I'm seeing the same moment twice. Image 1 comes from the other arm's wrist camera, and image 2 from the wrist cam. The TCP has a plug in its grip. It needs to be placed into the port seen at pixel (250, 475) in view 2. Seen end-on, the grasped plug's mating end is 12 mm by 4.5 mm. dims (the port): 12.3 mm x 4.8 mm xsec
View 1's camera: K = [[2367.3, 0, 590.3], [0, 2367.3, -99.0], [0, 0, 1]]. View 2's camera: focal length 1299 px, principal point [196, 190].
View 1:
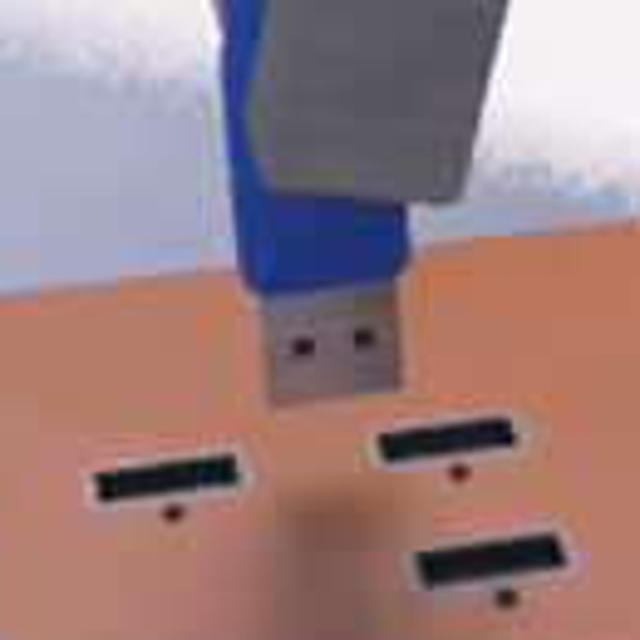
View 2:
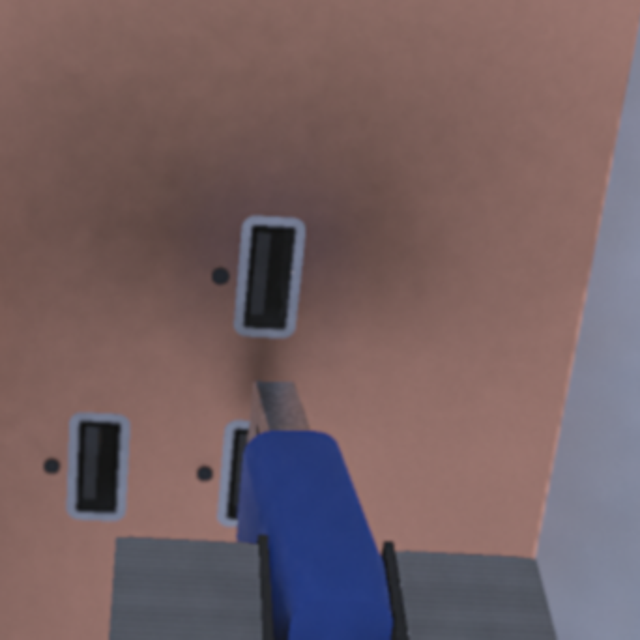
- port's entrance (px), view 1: [447, 440]
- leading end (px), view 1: [334, 388]
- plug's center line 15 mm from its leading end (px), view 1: [321, 234]
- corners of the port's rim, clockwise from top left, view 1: [374, 434], [507, 415], [520, 446], [384, 465]
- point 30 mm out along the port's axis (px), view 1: [448, 143]
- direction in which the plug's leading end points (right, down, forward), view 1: [0.04, 0.95, 0.32]
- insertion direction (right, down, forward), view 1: [-0.03, 0.92, 0.38]
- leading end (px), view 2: [269, 430]
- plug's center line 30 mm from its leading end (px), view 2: [320, 610]
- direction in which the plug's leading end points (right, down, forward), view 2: [-0.09, -0.33, 0.94]
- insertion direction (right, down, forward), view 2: [-0.01, -0.37, 0.93]
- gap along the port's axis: 6.4 mm
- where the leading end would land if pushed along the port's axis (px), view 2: [265, 399]
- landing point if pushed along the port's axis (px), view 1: [335, 449]

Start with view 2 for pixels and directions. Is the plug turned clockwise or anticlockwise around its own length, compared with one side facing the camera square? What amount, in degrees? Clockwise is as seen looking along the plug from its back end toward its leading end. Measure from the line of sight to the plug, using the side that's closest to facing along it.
clockwise, 19°

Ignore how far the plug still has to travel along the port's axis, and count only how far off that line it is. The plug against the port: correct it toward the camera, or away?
away

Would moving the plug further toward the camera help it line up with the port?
No

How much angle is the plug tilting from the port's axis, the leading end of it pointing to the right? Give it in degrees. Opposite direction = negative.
-5

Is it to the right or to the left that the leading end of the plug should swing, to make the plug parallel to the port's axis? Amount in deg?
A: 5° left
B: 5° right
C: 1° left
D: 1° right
B

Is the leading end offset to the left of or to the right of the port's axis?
right

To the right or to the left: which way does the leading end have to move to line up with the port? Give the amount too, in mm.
left, 2.5 mm

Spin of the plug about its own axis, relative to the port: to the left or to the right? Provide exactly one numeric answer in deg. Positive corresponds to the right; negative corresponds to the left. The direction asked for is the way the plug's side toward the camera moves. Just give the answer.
0

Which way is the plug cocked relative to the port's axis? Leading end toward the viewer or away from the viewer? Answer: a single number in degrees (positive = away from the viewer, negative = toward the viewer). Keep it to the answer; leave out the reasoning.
2

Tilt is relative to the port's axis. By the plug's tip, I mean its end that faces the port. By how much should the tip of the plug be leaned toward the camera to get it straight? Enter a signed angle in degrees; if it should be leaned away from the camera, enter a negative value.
2°

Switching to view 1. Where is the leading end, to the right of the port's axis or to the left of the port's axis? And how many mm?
left, 10.0 mm

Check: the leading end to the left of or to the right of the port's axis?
left

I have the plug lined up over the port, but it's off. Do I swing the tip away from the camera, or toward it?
Away from the camera.

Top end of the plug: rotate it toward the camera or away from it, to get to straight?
Toward
